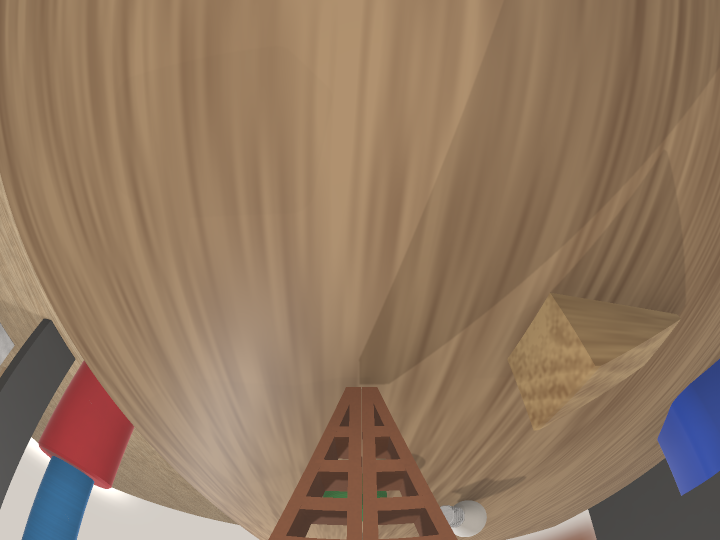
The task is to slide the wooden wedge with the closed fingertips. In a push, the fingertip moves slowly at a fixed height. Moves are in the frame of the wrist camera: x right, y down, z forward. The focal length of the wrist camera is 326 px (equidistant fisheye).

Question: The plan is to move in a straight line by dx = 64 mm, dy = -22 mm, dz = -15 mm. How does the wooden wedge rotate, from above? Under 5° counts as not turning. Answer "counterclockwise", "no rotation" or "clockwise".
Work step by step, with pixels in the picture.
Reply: The push goes from (361, 398) to (567, 334).
In the picture, it goes mostly right.
The center of mass is at (602, 353). Projected to the push's height, it's at (596, 344).
The push's line passes above the center of mass.
Pushing right, above the center of mass, turns it clockwise.
Answer: clockwise
